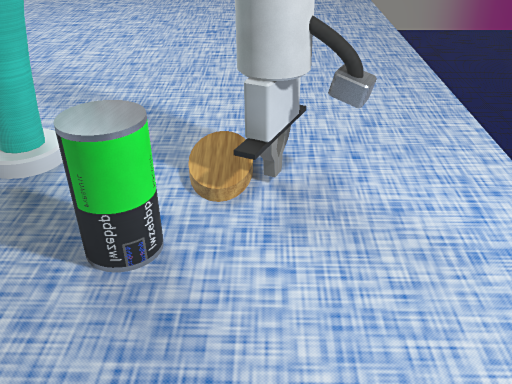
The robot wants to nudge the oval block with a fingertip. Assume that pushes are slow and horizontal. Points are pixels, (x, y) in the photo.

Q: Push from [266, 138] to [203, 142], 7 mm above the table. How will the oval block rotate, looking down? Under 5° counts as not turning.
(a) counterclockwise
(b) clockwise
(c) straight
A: a
